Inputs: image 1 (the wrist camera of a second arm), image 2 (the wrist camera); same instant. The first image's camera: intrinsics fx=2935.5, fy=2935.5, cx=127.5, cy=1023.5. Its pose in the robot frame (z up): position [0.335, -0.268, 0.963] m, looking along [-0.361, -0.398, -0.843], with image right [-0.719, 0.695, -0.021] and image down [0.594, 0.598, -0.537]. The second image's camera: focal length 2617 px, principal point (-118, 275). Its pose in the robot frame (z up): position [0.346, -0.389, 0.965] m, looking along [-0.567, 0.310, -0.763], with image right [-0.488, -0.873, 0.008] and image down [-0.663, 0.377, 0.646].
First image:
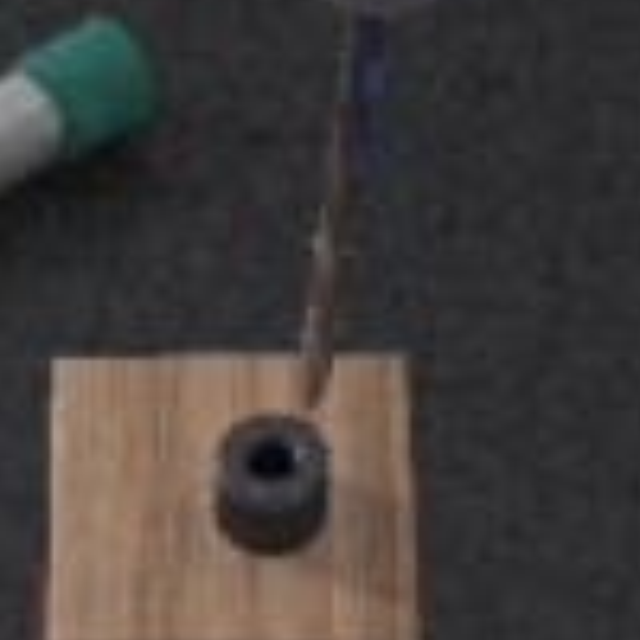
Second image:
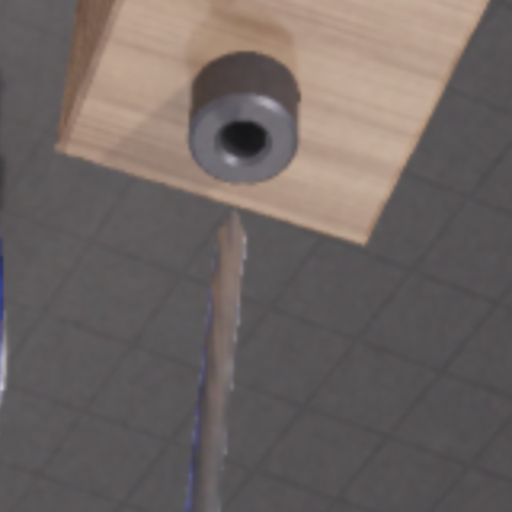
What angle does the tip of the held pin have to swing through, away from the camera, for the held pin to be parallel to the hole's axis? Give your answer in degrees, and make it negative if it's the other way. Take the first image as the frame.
-1.0
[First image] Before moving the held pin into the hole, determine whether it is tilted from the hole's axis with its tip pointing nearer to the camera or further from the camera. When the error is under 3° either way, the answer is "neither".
neither
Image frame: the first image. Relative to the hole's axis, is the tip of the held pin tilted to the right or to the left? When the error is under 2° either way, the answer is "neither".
Left
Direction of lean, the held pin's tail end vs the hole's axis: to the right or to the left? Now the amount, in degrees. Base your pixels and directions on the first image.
Right, 2.9°
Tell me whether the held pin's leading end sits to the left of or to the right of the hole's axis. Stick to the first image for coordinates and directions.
Right
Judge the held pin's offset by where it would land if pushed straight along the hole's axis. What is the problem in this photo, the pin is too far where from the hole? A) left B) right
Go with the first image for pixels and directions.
B
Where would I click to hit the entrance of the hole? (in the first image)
(272, 457)
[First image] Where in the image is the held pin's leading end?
(310, 408)
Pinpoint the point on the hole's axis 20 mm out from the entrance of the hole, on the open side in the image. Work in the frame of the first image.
(280, 257)
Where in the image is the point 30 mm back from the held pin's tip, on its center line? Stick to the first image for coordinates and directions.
(358, 83)
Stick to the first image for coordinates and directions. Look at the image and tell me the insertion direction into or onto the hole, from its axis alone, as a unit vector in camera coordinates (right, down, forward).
[0.02, 0.41, 0.91]
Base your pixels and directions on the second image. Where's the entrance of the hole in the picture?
(242, 143)
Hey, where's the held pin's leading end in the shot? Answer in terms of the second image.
(233, 211)
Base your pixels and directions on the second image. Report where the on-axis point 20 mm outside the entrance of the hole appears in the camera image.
(234, 325)
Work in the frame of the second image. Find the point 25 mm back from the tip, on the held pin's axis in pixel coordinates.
(206, 468)
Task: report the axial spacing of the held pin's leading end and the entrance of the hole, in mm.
4.8 mm
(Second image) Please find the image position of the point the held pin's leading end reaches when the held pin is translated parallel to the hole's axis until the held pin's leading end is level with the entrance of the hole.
(235, 169)
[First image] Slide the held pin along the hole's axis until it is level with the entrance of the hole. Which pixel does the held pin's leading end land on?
(307, 453)
